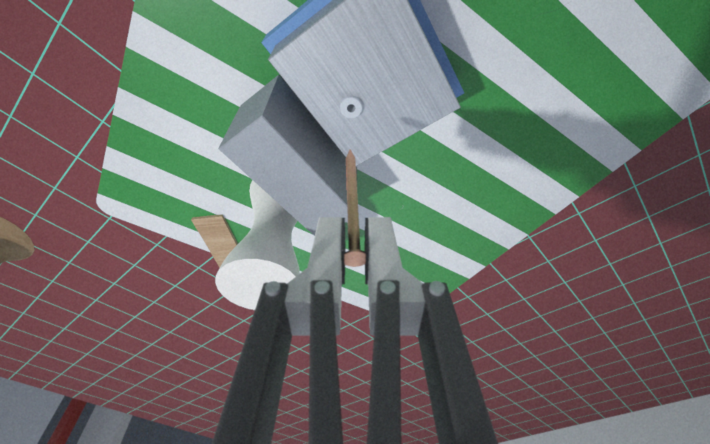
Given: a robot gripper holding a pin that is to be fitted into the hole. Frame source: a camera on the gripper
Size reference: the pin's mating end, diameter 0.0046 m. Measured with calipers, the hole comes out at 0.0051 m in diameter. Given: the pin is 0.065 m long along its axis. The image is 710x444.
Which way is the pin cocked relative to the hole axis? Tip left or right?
left
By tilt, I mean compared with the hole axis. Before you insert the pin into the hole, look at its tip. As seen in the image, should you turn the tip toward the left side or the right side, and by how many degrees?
The right side, 2.3 degrees
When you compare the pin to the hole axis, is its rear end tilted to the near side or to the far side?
far side
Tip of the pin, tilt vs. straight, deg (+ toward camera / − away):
7.2°
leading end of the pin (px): (350, 149)
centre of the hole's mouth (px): (351, 108)
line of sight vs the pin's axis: 38.6°
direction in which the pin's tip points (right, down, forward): [-0.04, -0.76, 0.64]
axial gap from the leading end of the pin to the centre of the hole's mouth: 45.0 mm
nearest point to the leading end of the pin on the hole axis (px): (350, 149)
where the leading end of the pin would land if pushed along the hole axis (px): (350, 108)
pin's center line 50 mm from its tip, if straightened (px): (348, 218)
